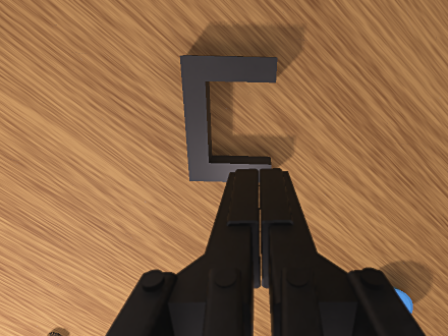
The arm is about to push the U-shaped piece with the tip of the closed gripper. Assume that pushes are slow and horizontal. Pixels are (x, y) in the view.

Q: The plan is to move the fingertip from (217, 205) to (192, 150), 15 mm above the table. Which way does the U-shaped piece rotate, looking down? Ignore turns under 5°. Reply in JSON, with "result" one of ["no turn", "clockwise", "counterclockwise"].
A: {"result": "clockwise"}
